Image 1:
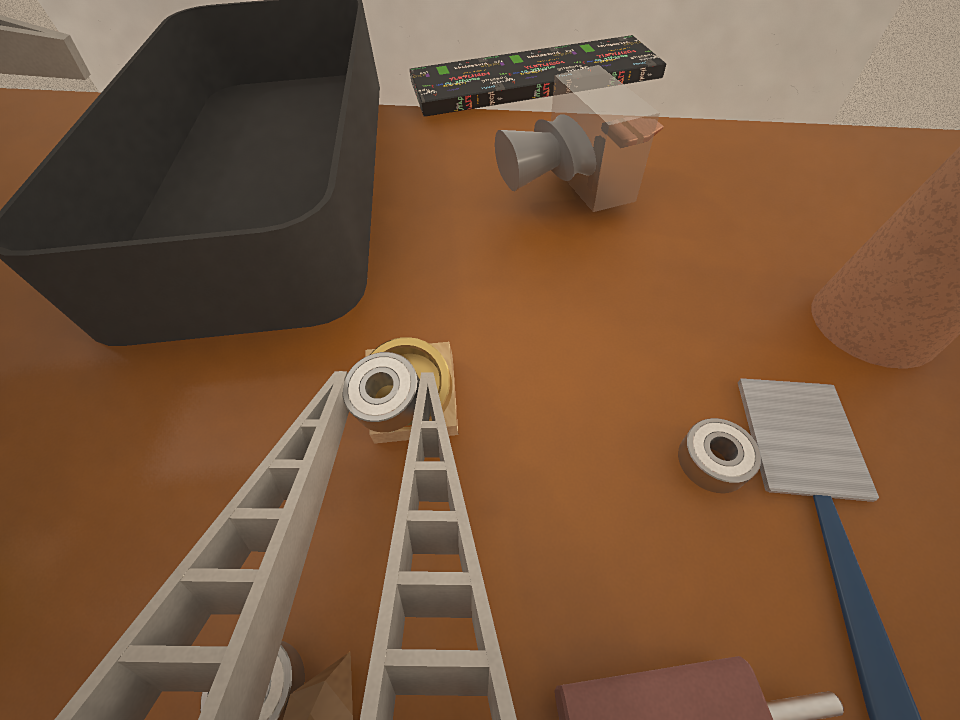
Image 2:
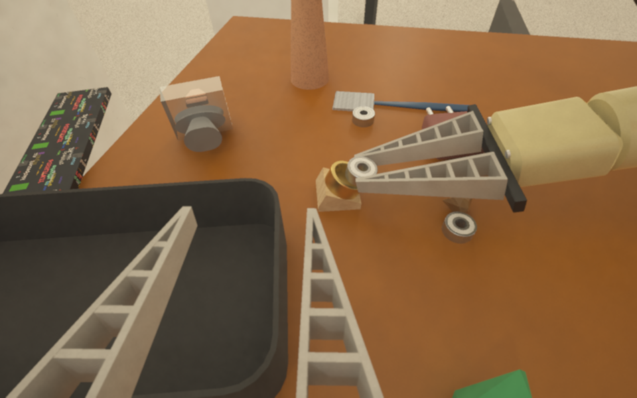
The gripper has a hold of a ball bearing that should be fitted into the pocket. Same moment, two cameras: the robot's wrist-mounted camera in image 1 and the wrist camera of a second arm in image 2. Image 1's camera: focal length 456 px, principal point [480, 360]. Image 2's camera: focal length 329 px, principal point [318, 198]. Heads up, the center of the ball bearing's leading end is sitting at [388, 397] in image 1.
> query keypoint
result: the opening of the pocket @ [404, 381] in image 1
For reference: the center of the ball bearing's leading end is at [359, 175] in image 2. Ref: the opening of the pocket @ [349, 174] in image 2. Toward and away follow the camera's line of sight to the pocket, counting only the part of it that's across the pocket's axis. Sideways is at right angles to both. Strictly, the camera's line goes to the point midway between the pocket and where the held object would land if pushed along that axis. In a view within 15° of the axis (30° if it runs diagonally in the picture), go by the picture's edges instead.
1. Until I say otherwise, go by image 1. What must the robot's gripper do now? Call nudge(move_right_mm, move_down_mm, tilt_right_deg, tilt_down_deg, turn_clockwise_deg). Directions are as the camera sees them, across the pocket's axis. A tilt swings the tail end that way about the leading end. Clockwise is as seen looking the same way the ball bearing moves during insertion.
nudge(3.6, -5.8, 6, 15, 0)
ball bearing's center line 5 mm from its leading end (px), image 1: [383, 390]
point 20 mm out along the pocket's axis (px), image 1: [391, 368]
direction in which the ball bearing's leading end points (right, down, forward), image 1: [0.10, 0.46, 0.88]
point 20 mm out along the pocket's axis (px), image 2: [362, 154]
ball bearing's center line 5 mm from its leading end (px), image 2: [361, 170]
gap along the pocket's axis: 5.1 mm
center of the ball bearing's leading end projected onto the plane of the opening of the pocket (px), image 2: [356, 180]
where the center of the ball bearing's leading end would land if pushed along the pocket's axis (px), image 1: [391, 400]
